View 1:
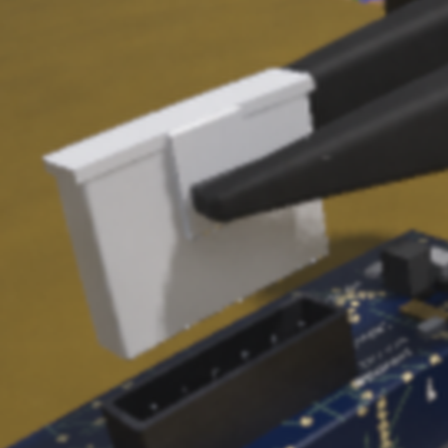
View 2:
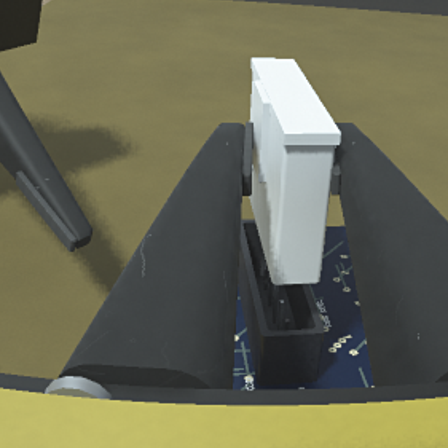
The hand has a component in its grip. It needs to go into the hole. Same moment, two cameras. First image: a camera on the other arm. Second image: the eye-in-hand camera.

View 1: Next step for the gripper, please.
It's lined up and straight, so guide it straight in.
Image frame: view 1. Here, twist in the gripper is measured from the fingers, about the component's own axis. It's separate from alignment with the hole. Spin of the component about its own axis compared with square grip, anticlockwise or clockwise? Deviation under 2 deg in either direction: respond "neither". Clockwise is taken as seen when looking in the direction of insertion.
Anticlockwise
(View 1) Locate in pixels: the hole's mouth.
x=228, y=354
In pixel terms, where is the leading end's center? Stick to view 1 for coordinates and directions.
x=217, y=297
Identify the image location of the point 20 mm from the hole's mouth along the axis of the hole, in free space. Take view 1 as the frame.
x=205, y=239
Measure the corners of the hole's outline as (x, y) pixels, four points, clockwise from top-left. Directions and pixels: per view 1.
x=109, y=402, x=303, y=296, x=339, y=311, x=141, y=423
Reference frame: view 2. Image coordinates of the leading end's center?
x=278, y=228
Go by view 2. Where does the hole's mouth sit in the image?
x=275, y=270
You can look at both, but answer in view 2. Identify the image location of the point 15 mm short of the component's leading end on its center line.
x=284, y=161
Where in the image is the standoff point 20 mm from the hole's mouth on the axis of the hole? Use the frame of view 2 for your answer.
x=282, y=185
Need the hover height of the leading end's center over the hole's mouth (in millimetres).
10
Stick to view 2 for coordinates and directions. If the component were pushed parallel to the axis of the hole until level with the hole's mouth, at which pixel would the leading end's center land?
x=274, y=270
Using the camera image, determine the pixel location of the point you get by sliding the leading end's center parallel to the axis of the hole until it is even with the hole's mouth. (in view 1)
x=229, y=354
